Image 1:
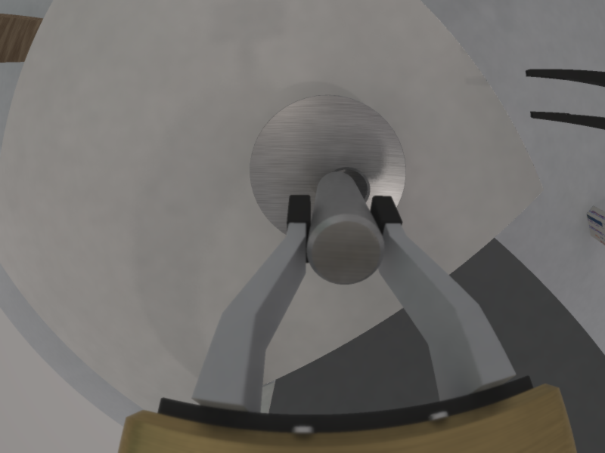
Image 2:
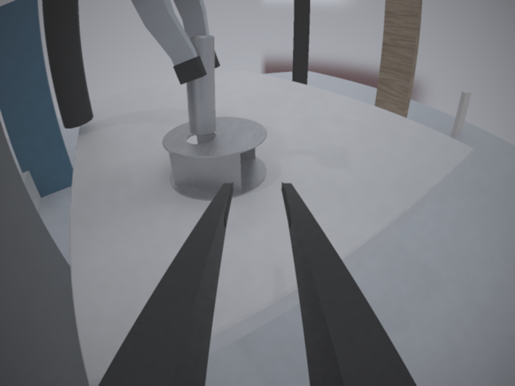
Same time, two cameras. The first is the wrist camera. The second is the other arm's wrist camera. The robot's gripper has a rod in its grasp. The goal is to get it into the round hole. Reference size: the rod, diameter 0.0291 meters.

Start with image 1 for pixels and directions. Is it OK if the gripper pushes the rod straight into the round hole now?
Not yet. Swing the rod's back end 2° away from the viewer, pivoting on its tip. Shift the rod 7 mm to the right and 2 mm away from the viewer. Then slide it straight in.
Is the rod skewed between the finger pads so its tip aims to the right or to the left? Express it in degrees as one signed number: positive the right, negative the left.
4
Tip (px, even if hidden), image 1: (336, 190)
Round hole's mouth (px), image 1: (346, 190)
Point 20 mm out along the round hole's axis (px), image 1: (348, 197)
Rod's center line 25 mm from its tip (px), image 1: (338, 199)
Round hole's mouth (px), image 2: (200, 137)
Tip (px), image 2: (202, 131)
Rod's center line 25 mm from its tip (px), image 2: (201, 109)
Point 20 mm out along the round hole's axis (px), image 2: (198, 120)
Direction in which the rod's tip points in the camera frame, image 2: [-0.04, 0.81, 0.58]
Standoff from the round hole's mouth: 4 mm
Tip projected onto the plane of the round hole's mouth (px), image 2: (203, 134)
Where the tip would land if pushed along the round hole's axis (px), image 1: (336, 189)
